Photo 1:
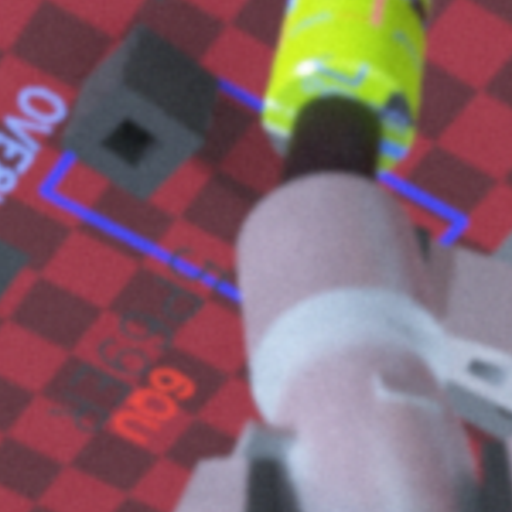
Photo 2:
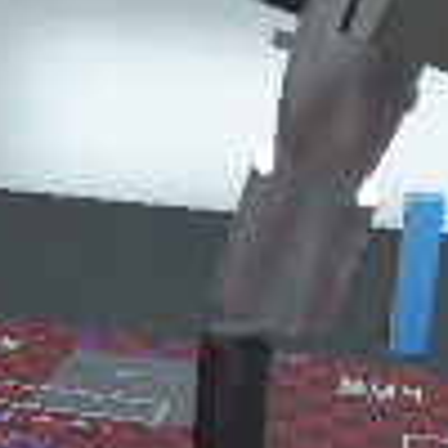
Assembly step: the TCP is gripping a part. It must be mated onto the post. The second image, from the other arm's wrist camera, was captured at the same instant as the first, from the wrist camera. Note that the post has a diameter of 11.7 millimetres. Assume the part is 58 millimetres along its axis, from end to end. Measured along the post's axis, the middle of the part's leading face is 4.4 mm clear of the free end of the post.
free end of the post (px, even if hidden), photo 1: (314, 256)
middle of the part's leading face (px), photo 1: (326, 249)
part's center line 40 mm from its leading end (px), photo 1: (376, 495)
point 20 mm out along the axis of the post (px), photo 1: (291, 383)
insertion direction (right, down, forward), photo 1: [0.06, -0.54, 0.84]
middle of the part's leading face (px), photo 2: (273, 304)
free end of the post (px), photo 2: (237, 330)
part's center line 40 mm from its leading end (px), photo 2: (358, 53)
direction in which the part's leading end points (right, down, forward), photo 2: [-0.26, 0.85, 0.45]
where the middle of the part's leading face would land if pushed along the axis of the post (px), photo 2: (271, 331)
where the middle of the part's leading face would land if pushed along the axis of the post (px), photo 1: (331, 223)
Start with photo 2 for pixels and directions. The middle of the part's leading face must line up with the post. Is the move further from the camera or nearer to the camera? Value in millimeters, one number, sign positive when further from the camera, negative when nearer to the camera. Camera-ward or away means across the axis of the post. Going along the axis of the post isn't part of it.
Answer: -0.6
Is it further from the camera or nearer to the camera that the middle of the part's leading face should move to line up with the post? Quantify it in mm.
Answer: nearer, 0.6 mm
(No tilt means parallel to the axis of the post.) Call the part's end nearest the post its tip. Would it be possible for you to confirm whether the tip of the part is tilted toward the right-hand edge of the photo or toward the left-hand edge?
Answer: It is tilted toward the left-hand edge.
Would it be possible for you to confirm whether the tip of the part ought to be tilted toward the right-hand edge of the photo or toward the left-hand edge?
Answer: It ought to be tilted toward the right-hand edge.
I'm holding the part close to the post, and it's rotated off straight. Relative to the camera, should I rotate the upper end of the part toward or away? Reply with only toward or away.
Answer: away
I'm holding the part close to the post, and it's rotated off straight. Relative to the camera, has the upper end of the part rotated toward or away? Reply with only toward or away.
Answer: toward
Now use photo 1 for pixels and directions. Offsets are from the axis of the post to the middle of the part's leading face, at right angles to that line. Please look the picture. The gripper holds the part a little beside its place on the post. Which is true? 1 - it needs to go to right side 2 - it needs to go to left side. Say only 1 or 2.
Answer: 2
